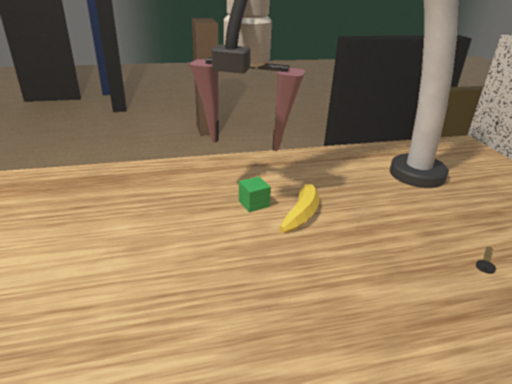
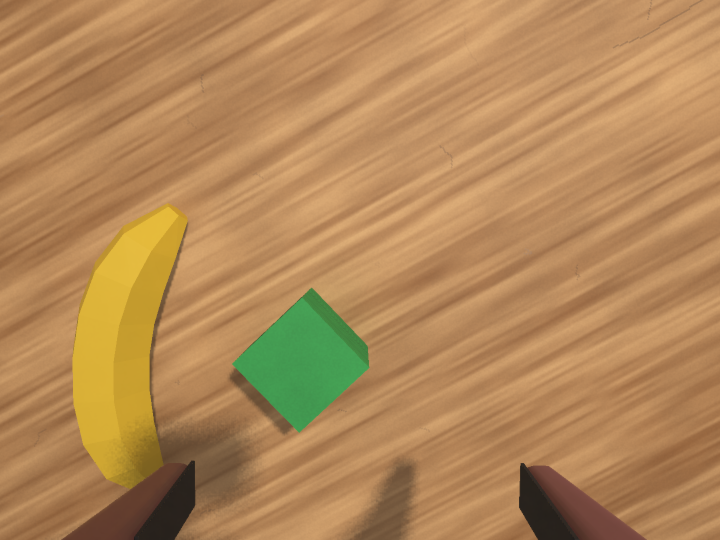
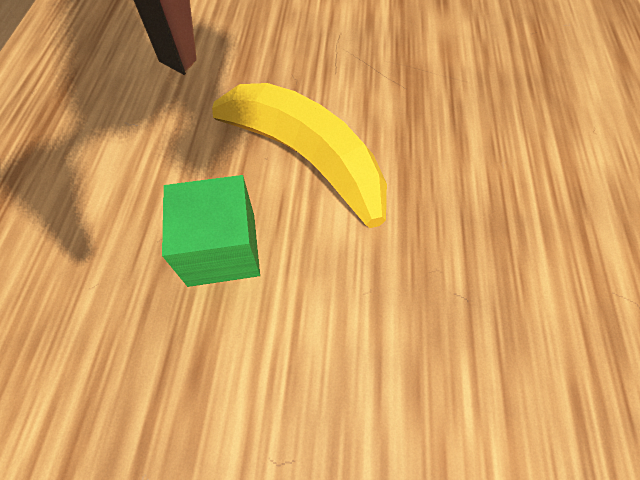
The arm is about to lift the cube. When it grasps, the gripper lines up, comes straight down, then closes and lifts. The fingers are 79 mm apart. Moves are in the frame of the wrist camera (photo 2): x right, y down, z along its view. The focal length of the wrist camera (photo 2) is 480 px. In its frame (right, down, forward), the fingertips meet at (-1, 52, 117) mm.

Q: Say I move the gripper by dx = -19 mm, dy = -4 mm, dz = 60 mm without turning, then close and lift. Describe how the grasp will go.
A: It slips out as the fingers close.

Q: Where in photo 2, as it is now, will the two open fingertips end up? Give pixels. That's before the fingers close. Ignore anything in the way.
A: (199, 399) and (413, 401)

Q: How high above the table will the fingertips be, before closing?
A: 22 mm

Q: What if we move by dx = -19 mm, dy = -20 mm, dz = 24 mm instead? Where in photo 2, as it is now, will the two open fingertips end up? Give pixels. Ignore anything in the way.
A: (158, 379) and (427, 381)

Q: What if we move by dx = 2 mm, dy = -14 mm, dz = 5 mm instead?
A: (209, 418) and (519, 420)
